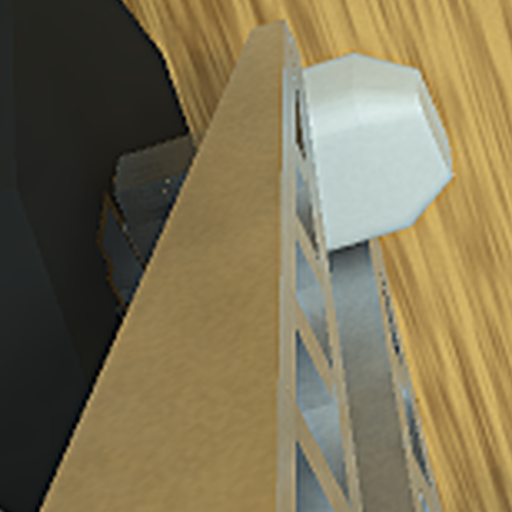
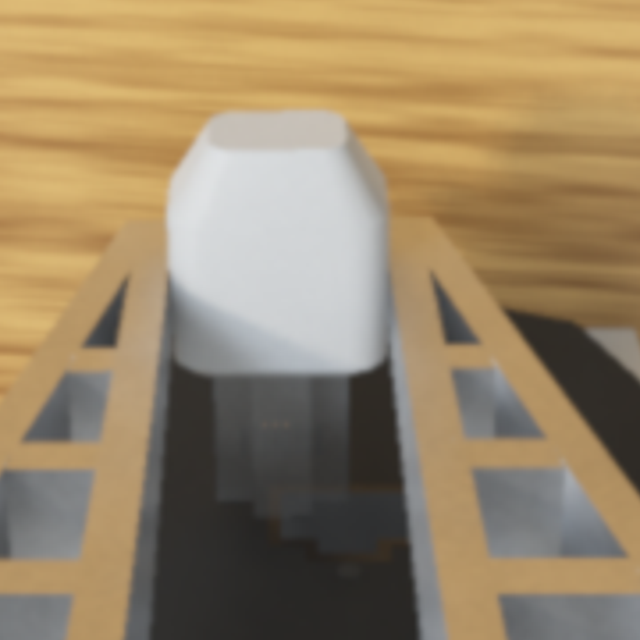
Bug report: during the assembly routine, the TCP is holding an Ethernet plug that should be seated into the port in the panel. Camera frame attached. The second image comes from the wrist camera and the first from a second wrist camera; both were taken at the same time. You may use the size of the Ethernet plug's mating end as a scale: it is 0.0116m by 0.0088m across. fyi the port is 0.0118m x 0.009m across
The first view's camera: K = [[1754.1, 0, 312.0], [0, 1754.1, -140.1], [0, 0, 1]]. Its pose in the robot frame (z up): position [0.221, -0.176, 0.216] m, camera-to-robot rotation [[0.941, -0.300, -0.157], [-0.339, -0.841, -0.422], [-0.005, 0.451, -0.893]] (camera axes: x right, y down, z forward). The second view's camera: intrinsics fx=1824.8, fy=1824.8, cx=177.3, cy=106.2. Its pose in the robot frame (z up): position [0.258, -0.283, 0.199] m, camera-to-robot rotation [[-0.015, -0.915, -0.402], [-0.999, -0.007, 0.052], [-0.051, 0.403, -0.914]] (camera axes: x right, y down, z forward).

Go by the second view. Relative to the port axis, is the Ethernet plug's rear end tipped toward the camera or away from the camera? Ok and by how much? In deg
0.0°
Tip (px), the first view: [135, 215]
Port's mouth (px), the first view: [126, 263]
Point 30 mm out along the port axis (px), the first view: [377, 187]
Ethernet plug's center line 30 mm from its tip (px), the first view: [390, 136]
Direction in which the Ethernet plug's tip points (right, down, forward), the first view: [-0.93, 0.32, 0.17]
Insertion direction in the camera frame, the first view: [-0.93, 0.32, 0.17]
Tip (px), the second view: [282, 481]
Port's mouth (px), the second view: [346, 515]
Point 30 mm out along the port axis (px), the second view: [346, 222]
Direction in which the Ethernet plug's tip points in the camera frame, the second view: [0.04, 0.92, 0.40]
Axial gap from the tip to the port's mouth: 3.6 mm
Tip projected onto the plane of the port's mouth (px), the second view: [282, 514]
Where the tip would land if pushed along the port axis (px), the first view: [105, 224]
